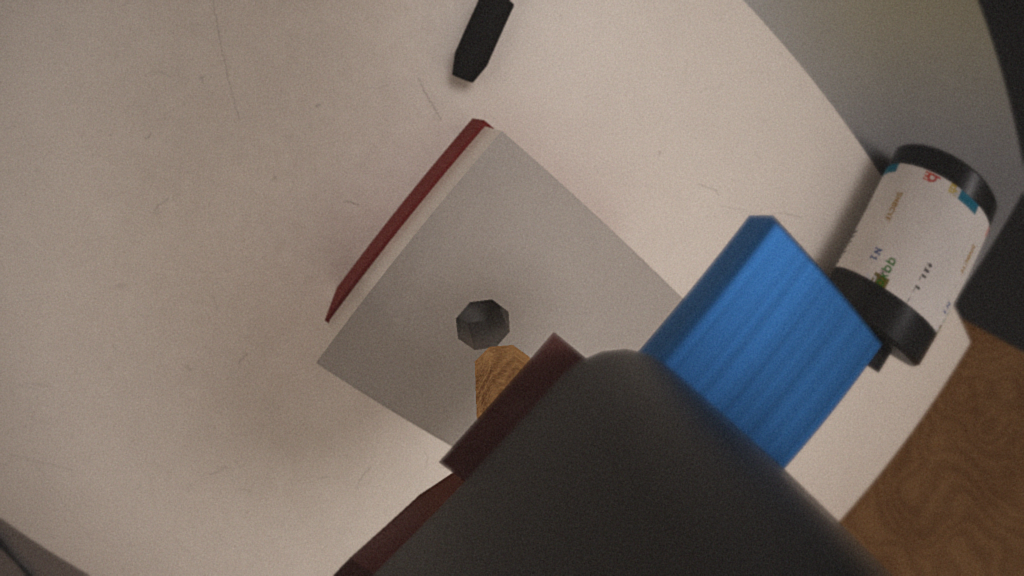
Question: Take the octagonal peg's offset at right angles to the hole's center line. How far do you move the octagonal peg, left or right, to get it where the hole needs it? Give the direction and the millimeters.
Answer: 1.0 mm left
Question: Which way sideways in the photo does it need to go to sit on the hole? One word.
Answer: left
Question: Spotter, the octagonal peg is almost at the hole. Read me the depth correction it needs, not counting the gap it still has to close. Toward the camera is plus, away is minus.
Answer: +1.6 mm
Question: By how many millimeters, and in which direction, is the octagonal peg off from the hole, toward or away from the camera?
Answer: 1.6 mm away from the camera
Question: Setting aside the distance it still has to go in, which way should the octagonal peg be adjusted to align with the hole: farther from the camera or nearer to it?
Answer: Nearer
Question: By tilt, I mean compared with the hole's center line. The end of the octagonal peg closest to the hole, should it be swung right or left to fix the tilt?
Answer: It should be swung left.
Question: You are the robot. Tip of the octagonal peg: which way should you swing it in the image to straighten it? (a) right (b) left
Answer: b
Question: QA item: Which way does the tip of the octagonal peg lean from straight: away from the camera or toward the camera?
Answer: The tip leans 5° toward the camera.
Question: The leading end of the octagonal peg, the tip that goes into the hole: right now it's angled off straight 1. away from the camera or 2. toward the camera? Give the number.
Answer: 2
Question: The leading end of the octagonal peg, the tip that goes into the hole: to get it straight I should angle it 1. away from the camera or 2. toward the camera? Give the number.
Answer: 1
